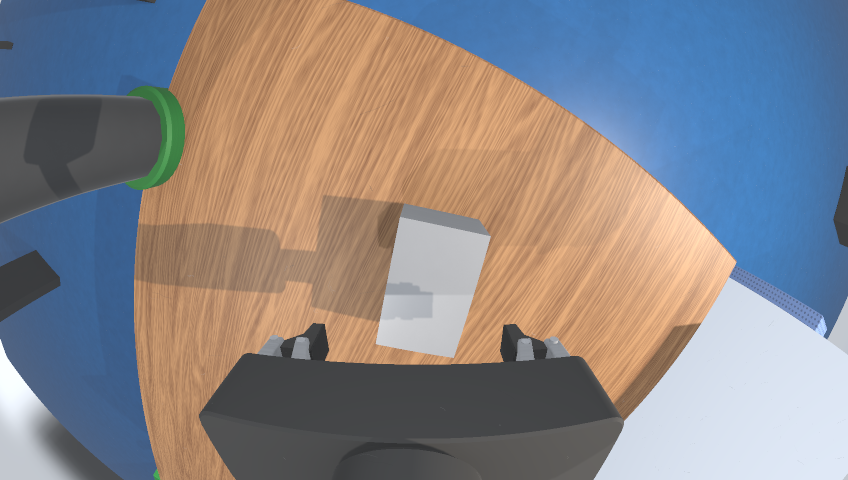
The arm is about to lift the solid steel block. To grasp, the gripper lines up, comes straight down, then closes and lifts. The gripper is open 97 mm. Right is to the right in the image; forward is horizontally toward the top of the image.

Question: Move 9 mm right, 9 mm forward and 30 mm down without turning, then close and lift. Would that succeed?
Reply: No.

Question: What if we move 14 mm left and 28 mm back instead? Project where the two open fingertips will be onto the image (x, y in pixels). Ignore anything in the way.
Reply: (311, 372) and (472, 376)

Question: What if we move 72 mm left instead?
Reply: (221, 327) and (370, 339)
